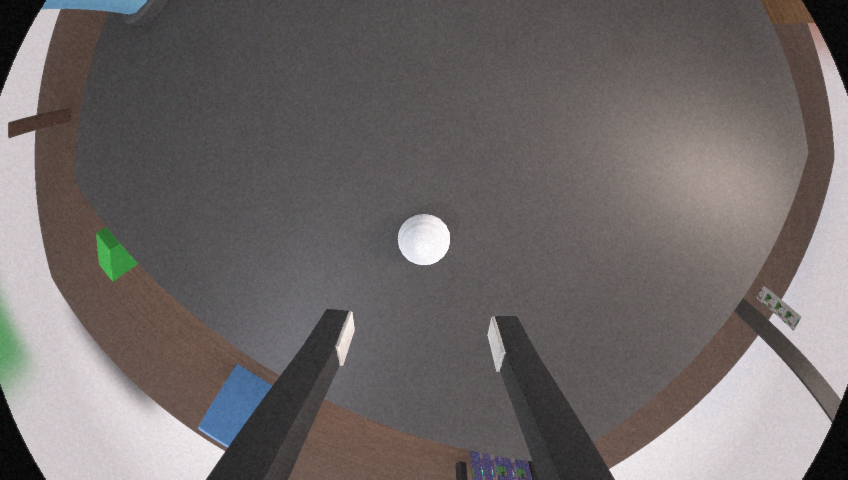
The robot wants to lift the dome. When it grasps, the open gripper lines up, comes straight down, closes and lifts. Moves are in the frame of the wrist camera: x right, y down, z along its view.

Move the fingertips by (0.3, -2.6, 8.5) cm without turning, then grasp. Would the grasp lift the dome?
No.

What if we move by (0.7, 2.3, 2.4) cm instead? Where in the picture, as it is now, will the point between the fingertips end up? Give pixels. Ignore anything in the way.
(435, 353)

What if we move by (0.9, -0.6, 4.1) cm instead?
(439, 291)

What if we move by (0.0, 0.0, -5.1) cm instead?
(416, 392)

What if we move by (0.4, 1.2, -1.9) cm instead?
(434, 376)
